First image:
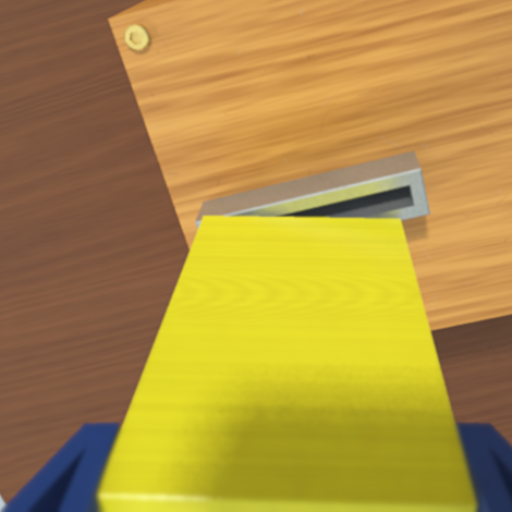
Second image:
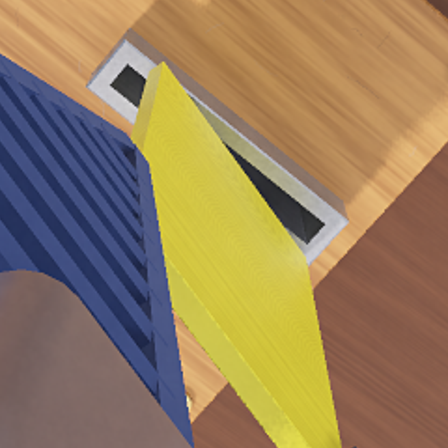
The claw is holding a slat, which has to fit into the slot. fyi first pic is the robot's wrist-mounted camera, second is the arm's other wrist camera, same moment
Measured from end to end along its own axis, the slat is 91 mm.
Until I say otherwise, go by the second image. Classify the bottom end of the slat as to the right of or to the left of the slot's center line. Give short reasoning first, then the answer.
Leading end at (228,165), slot at (218,155)
Gap along the axis ≈ 1.4 mm
Pushed straight in, it lands at (228,163)
Its miss has a component of 10.2 px to the right
Scale that way ≈ 5.34 px/mm
Offset = 10.2 / 5.34 = 1.9 mm
=> right

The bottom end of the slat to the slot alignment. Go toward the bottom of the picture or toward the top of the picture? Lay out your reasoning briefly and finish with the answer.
Leading end at (228,165), slot at (218,155)
Gap along the axis ≈ 1.4 mm
Pushed straight in, it lands at (228,163)
Its miss has a component of 8.0 px toward the bottom of the picture
Scale that way ≈ 5.16 px/mm
Offset = 8.0 / 5.16 = 1.6 mm
=> up

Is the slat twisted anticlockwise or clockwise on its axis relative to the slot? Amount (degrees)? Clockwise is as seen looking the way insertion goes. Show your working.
Across its leading end, its midline runs from (221,170) to (236,160)
Matched to the slot, that would run from (223,172) to (234,159)
So it's rolled about 15° clockwise
=> clockwise, 15°
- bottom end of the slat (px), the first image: (301,223)
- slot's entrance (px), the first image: (311,218)
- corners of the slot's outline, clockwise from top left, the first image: (211,231), (410,184), (414,205), (218,250)
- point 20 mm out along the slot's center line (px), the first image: (310,254)
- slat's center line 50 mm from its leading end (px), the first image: (294,334)
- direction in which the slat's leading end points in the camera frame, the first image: [0.04, -0.42, 0.91]
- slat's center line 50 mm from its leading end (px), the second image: (230,253)
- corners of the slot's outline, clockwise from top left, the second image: (127,63), (325,224), (307,244), (109,85)
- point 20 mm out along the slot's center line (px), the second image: (218,185)
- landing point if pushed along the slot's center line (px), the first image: (301,221)

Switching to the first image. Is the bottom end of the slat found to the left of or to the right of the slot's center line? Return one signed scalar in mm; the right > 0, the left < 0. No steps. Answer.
-2.4

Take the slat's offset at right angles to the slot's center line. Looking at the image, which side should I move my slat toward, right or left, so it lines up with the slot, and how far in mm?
Right, 2.4 mm
